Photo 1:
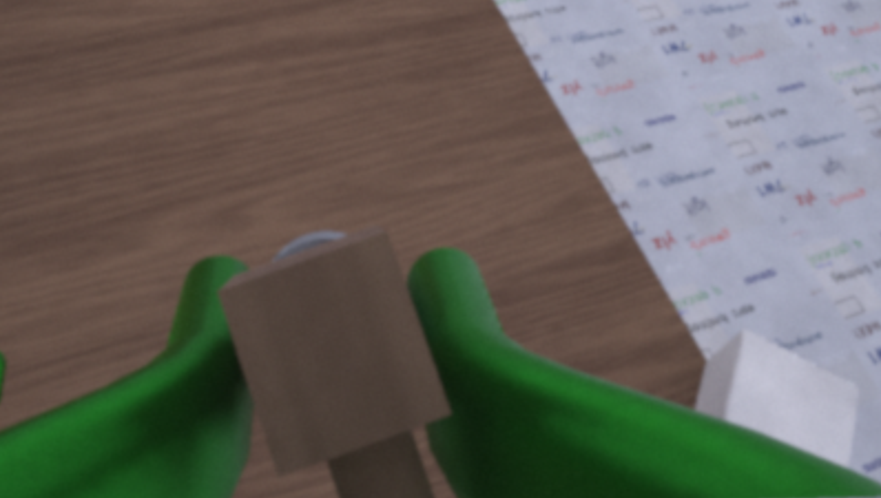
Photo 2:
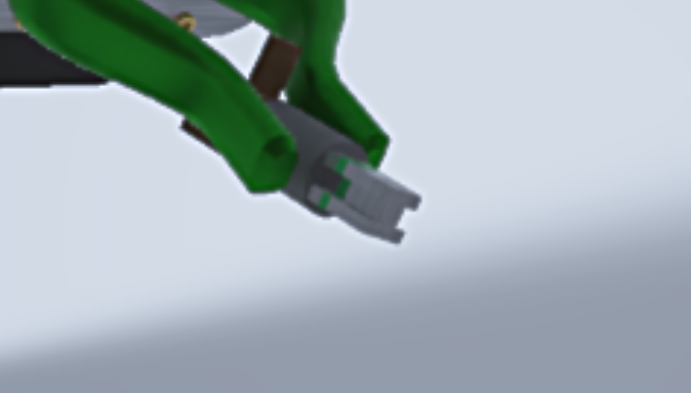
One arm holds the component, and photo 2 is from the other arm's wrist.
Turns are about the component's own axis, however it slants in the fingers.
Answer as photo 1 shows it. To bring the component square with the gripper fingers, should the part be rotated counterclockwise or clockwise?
Clockwise
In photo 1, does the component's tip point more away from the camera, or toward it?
Away
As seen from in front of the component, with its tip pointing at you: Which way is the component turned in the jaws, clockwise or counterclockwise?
Clockwise
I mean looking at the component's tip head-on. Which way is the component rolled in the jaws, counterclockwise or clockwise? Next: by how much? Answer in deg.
17.4 degrees clockwise
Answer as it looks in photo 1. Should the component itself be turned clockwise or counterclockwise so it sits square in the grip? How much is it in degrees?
17.4 degrees clockwise
